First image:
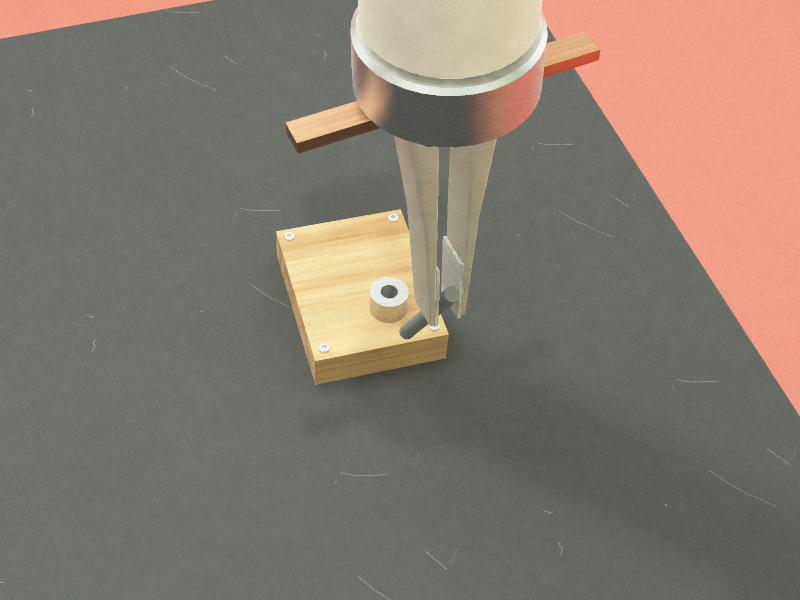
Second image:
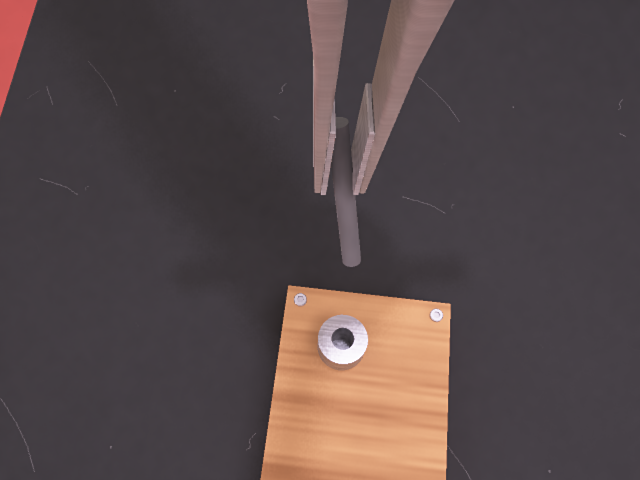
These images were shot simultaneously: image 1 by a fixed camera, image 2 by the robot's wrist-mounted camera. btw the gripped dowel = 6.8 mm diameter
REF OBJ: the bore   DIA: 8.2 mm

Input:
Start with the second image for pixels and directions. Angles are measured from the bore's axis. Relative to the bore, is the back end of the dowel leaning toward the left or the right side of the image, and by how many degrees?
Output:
Toward the left side, 12 degrees

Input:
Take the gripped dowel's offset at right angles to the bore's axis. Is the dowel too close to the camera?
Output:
No.

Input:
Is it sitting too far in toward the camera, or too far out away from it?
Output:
Too far out away from it

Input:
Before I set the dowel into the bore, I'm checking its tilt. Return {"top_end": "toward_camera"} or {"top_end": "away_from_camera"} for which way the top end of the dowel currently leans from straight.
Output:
{"top_end": "away_from_camera"}
